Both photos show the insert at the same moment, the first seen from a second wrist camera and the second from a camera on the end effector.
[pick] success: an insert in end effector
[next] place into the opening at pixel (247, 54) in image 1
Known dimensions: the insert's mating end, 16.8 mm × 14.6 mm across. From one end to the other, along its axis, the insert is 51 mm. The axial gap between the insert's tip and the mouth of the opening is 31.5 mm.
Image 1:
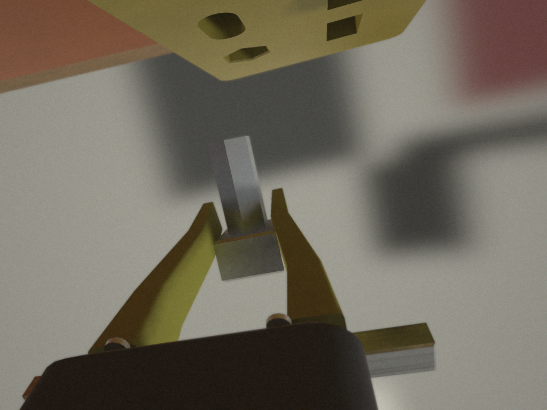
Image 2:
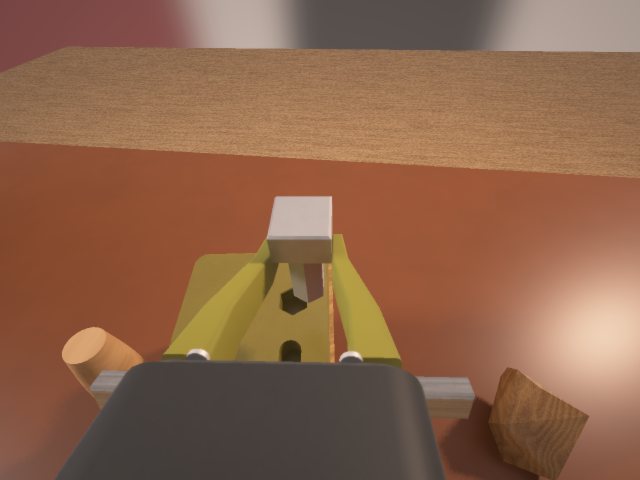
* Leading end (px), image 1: (228, 140)
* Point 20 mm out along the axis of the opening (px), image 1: (258, 105)
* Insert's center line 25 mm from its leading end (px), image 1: (243, 204)
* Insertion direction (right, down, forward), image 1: [-0.21, -0.97, -0.12]
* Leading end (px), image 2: (309, 288)
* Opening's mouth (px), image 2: (293, 300)
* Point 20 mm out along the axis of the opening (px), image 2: (289, 281)
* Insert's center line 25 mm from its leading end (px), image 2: (305, 257)
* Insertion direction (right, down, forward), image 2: [0.03, 0.66, 0.75]
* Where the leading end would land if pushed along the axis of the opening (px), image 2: (313, 318)
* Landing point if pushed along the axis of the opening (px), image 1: (209, 55)
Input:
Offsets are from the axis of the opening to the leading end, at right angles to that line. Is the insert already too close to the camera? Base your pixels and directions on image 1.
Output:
Yes
